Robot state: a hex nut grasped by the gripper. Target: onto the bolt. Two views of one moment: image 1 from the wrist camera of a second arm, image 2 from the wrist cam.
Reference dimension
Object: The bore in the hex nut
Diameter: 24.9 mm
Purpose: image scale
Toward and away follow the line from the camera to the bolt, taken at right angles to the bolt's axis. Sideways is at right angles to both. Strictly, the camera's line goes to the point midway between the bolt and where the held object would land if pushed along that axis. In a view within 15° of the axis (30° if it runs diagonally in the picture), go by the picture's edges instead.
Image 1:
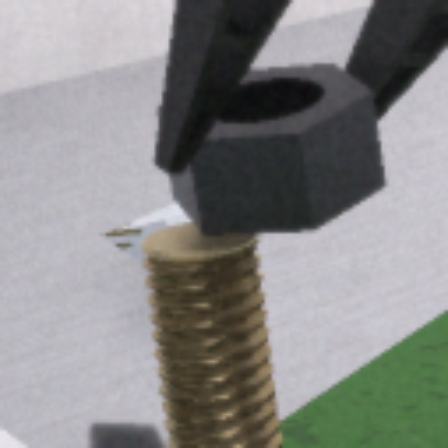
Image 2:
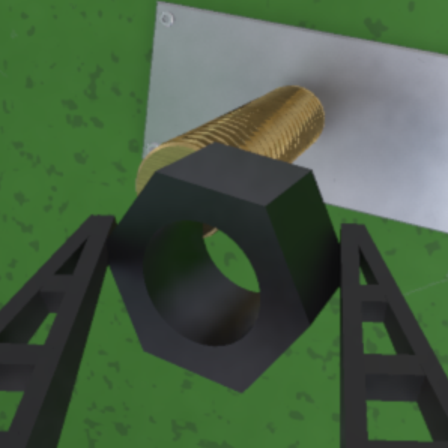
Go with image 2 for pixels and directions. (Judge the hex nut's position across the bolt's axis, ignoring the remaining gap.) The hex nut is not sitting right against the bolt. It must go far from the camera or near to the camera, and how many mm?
Far from the camera, by 8.7 mm.
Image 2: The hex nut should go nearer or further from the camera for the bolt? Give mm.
Further, 8.7 mm.
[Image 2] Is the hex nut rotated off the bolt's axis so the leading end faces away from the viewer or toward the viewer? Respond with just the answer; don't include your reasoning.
toward
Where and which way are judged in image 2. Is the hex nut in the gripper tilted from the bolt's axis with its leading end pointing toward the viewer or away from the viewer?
toward
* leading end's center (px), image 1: (277, 193)
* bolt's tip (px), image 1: (198, 235)
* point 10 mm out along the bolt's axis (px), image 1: (192, 187)
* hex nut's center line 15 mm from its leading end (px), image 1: (266, 125)
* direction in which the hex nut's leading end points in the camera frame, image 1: [0.18, 0.93, 0.33]
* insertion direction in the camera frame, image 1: [0.13, 0.97, 0.20]
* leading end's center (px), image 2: (253, 238)
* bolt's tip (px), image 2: (181, 193)
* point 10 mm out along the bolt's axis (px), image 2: (158, 208)
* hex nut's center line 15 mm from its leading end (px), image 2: (215, 271)
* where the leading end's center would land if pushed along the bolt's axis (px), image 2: (259, 231)
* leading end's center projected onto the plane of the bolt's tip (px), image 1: (279, 211)
